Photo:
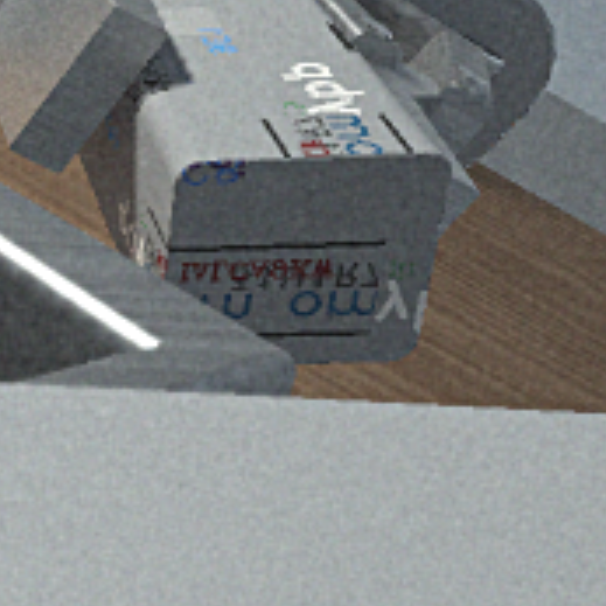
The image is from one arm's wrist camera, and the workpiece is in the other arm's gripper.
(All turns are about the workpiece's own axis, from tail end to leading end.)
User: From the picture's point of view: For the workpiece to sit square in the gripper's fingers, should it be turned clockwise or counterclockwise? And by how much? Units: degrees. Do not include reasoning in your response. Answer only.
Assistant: Clockwise, 32°
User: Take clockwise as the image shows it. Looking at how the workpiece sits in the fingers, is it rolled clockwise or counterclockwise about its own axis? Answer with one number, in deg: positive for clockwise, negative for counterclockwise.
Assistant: -32
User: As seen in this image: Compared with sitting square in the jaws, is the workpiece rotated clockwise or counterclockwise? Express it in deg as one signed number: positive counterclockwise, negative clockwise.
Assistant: 32
